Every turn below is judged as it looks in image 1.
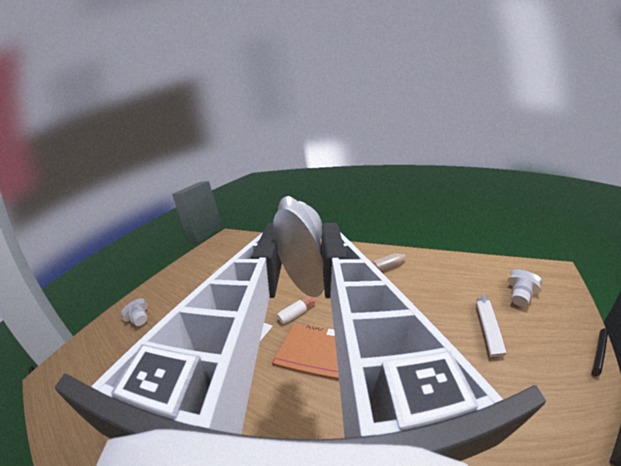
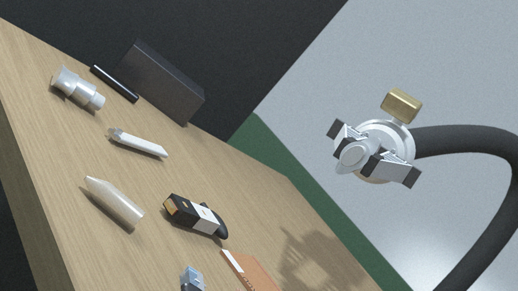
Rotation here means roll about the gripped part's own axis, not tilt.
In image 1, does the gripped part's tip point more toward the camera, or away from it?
Away
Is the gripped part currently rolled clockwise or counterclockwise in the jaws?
Counterclockwise
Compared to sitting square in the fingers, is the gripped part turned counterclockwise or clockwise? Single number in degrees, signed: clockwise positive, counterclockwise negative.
-18
